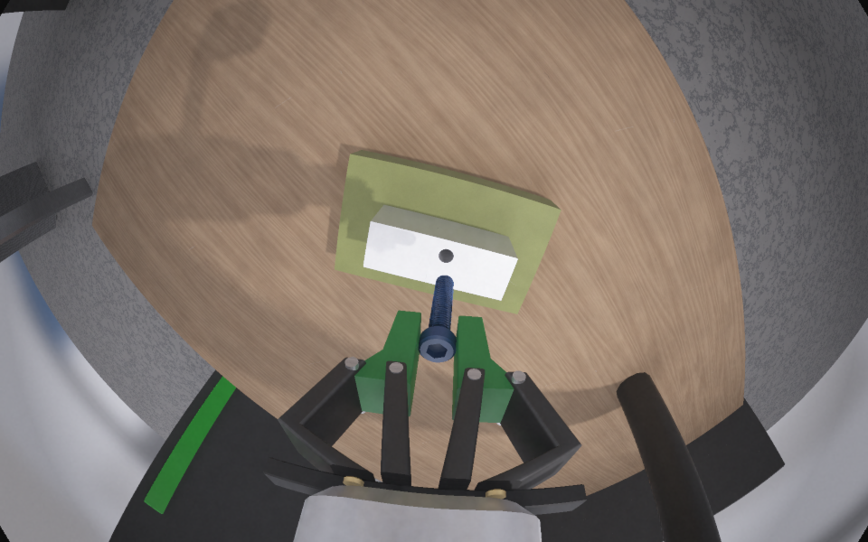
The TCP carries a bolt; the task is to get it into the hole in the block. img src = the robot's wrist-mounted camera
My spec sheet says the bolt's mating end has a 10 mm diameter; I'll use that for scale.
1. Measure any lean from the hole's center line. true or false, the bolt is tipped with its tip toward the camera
true

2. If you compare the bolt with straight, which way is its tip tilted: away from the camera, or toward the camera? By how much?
Toward the camera, 3 degrees

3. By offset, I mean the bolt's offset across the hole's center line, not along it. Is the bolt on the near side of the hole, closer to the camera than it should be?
Yes

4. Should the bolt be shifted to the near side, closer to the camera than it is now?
No
